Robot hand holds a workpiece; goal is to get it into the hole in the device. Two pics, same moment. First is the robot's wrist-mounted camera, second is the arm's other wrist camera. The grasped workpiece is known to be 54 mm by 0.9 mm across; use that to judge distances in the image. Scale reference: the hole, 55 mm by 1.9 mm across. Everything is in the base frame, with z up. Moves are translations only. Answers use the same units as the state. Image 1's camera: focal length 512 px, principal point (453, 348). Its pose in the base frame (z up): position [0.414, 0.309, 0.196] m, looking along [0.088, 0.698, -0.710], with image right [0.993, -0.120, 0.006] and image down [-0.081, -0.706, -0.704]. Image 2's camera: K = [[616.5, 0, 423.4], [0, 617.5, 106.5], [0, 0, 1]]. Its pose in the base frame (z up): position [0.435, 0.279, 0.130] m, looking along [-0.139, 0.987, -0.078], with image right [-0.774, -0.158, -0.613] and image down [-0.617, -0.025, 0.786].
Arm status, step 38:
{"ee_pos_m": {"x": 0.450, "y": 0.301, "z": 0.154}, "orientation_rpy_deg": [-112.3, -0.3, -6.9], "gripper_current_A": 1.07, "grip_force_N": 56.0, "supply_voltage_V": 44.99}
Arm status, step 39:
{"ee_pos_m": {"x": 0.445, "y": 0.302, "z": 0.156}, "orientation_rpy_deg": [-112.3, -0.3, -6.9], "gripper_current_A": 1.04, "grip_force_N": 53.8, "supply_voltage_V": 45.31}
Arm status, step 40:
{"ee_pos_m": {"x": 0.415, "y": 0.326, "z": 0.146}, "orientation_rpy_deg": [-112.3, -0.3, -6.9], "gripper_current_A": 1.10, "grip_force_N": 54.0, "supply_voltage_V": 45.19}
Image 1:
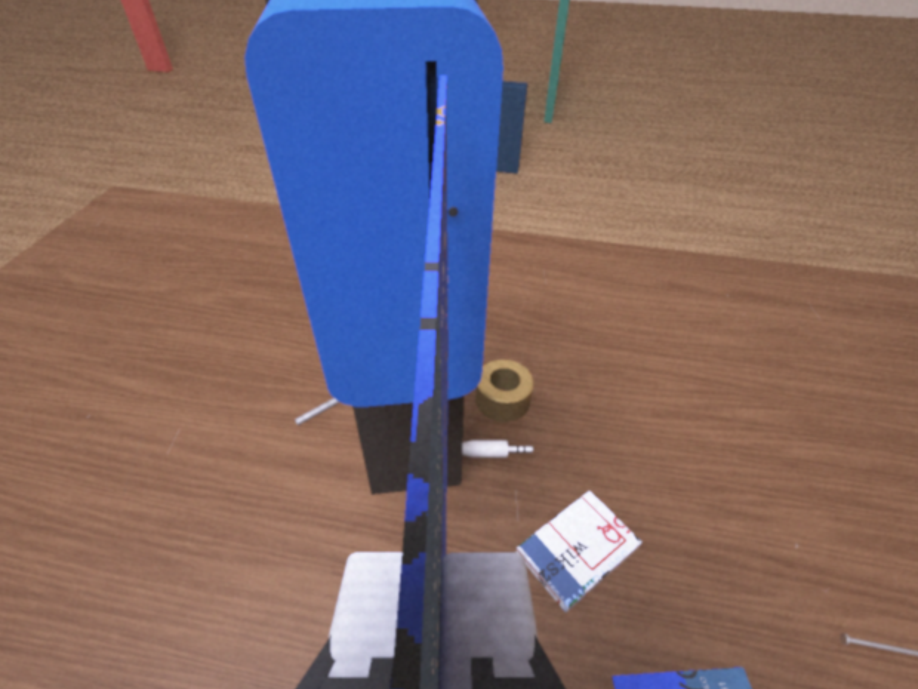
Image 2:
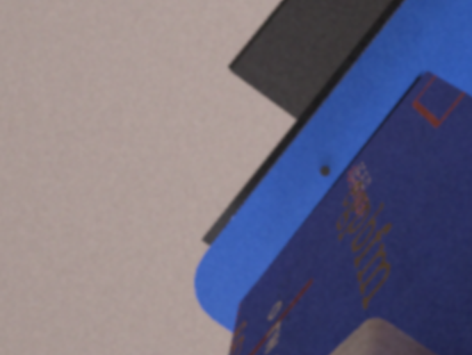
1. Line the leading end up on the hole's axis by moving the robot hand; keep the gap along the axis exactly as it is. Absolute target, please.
{"x": 0.414, "y": 0.326, "z": 0.146}

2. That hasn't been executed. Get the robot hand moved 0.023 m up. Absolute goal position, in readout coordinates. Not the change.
{"x": 0.415, "y": 0.326, "z": 0.169}
